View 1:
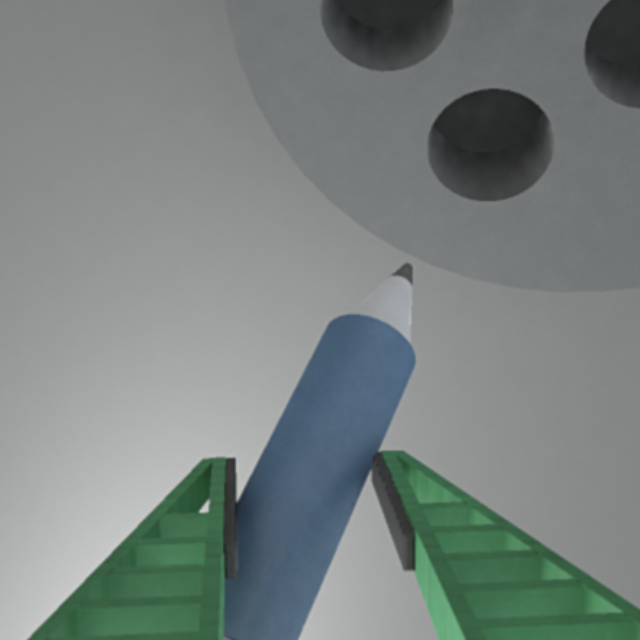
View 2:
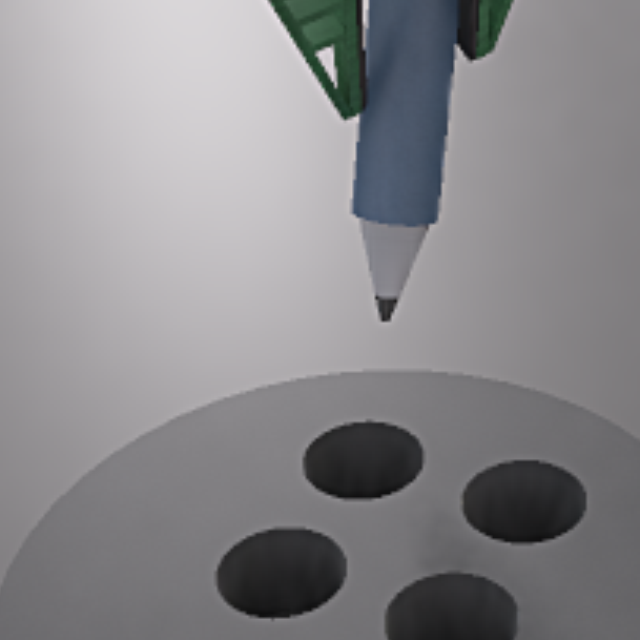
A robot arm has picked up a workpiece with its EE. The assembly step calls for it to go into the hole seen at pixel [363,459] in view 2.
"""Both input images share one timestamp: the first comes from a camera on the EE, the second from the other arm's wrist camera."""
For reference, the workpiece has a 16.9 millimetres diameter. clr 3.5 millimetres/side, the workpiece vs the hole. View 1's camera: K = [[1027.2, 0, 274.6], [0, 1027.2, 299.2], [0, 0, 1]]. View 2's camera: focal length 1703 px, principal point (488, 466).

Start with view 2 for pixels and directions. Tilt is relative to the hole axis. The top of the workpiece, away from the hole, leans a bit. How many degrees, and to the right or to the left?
10° to the right
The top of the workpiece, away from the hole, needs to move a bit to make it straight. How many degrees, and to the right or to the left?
10° to the left
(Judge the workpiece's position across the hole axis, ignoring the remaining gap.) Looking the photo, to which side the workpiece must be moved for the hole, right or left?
Left
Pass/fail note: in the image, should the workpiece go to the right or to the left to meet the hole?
To the left
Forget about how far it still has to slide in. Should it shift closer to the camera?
Yes
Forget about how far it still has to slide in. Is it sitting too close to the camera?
No
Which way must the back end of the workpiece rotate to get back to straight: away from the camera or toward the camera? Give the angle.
Toward the camera, 18°
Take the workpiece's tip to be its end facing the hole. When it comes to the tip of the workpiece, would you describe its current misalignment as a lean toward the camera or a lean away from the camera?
Toward
